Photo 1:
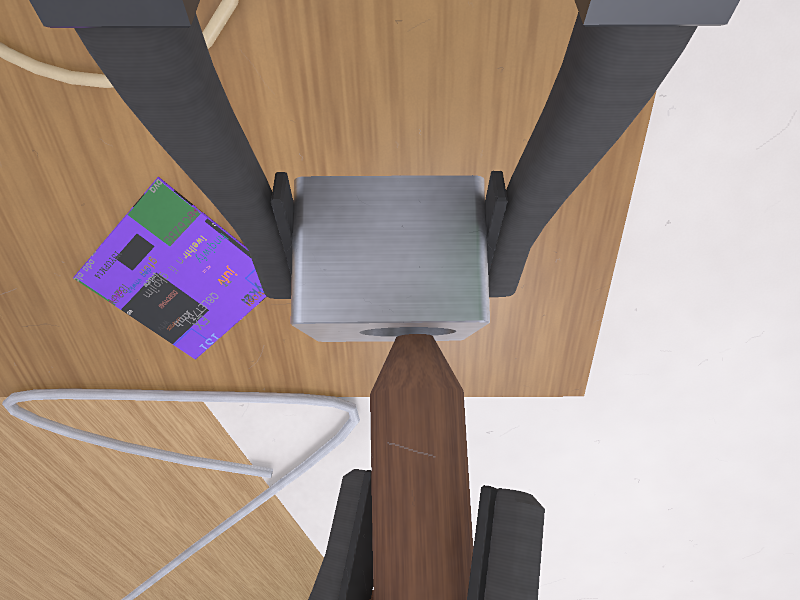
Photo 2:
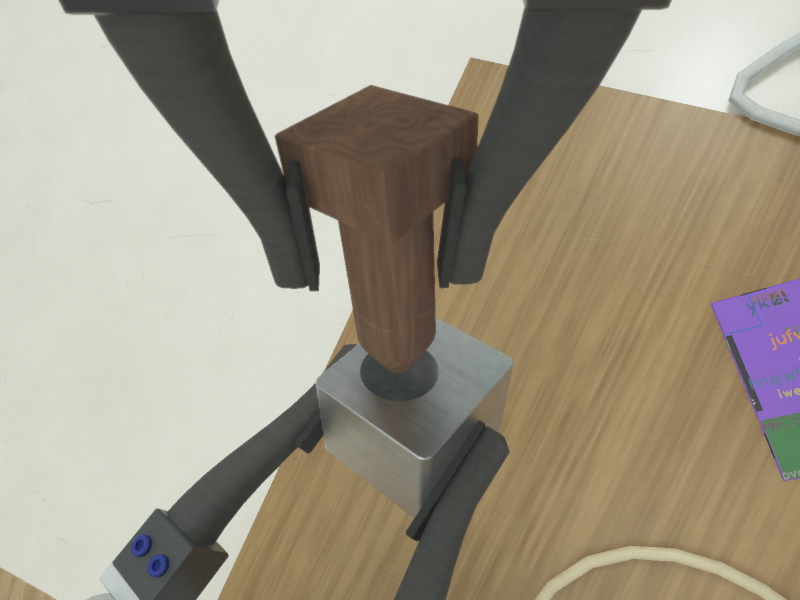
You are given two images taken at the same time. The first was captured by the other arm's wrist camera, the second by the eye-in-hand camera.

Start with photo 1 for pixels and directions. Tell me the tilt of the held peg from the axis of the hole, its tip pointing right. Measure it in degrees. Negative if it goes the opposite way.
-1
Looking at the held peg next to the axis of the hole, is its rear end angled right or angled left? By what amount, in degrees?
1° right
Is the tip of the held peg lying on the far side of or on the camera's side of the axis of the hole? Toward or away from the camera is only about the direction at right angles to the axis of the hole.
far side
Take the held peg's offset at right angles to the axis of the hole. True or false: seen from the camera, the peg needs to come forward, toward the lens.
True
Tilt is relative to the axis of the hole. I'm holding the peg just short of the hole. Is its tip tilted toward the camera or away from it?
Away from the camera.
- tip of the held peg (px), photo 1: (414, 337)
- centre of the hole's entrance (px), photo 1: (407, 332)
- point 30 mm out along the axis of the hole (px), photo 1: (409, 476)
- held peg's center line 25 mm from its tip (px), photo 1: (419, 455)
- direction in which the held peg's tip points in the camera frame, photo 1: [-0.03, -0.97, 0.25]
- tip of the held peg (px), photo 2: (399, 361)
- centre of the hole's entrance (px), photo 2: (399, 370)
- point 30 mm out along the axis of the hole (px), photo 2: (399, 282)
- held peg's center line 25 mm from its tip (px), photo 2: (392, 293)
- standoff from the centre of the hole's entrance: 0.9 mm
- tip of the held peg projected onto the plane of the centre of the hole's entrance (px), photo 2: (399, 363)
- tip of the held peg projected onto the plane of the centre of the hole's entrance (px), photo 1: (414, 333)
